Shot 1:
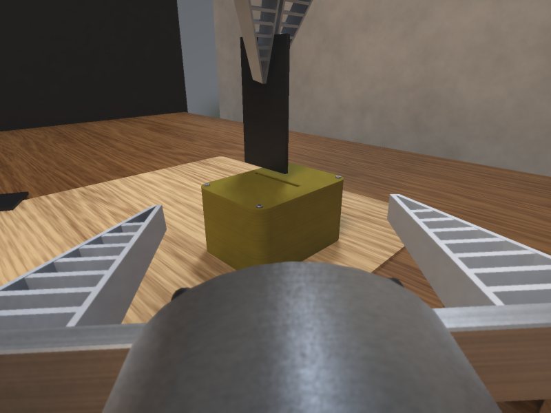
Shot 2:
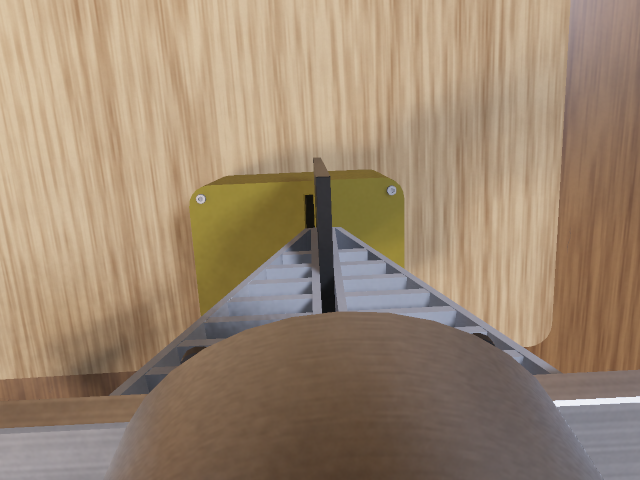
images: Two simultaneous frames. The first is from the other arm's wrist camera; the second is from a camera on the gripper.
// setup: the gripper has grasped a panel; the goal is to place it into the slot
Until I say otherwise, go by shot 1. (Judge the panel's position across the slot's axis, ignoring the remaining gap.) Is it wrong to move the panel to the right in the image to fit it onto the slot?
No

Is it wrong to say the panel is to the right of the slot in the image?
Yes

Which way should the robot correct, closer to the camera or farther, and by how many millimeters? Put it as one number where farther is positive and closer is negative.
-14.2 mm

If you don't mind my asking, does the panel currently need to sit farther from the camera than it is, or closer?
closer

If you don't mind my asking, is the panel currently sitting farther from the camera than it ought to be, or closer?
farther
